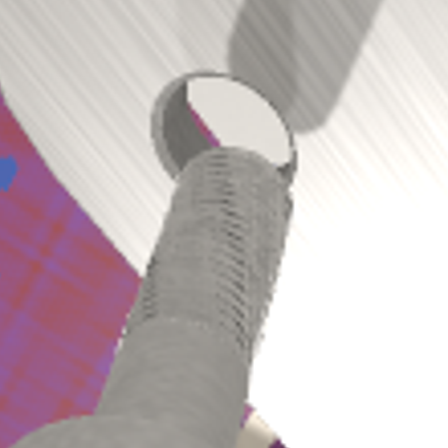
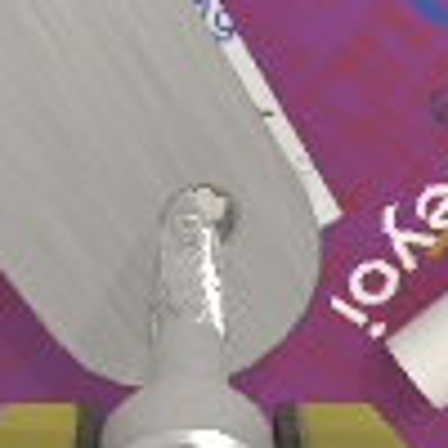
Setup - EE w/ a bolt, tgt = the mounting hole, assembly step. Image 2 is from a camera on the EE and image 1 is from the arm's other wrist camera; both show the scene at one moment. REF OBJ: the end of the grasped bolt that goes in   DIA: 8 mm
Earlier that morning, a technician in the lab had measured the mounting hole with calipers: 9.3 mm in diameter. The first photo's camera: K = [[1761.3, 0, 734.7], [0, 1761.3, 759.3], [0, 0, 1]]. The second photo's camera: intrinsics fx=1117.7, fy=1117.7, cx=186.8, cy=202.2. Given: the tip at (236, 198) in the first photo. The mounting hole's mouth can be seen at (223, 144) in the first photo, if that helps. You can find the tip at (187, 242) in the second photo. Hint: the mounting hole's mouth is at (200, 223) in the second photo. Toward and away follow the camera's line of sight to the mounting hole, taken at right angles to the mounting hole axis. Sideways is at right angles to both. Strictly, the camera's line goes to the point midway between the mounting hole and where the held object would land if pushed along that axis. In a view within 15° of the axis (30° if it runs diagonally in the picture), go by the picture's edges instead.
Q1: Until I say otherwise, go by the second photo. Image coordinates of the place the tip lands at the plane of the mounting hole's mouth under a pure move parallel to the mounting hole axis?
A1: (178, 219)

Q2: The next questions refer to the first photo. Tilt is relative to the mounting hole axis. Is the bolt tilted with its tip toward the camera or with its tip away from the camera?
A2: It's tilted 7° with its tip away from the camera.

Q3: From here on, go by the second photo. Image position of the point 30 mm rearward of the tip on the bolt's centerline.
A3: (187, 389)

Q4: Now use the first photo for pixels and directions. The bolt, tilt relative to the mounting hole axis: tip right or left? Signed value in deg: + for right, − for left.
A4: -7

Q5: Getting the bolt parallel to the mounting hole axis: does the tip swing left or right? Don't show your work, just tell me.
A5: right

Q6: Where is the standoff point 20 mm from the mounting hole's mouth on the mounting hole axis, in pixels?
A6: (125, 284)

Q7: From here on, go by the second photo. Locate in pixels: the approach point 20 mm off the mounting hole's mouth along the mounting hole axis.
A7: (234, 302)

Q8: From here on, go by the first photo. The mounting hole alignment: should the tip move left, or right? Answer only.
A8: left

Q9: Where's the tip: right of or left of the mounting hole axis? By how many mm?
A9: right, 2.6 mm

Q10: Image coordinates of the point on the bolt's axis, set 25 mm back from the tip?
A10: (177, 392)

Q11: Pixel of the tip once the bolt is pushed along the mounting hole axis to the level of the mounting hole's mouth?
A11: (263, 157)
